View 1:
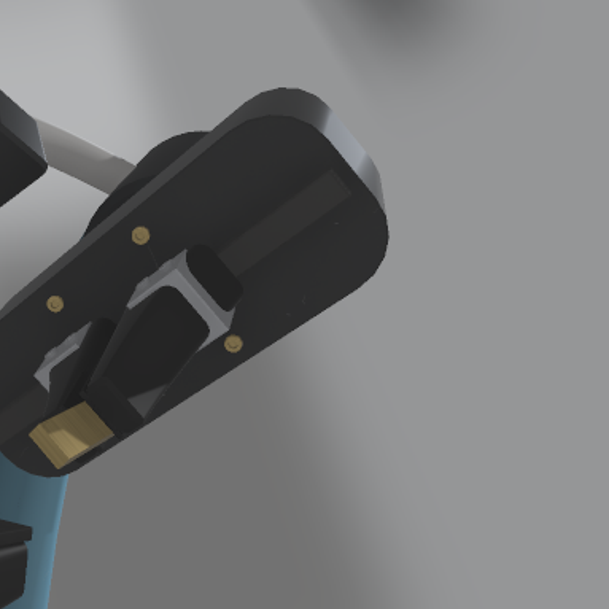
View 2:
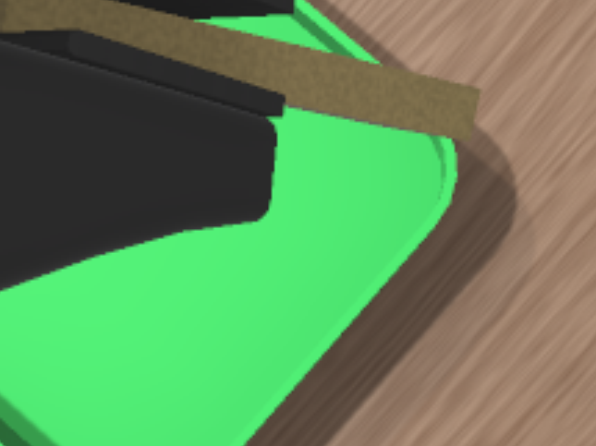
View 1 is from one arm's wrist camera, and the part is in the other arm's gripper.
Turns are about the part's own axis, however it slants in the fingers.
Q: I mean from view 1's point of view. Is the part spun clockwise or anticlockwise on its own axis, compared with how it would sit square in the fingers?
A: Anticlockwise

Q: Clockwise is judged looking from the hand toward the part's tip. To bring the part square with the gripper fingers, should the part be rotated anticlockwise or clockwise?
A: Anticlockwise

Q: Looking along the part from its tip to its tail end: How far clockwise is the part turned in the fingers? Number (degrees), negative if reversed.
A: -9

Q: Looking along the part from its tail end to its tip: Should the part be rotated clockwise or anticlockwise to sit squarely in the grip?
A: Anticlockwise
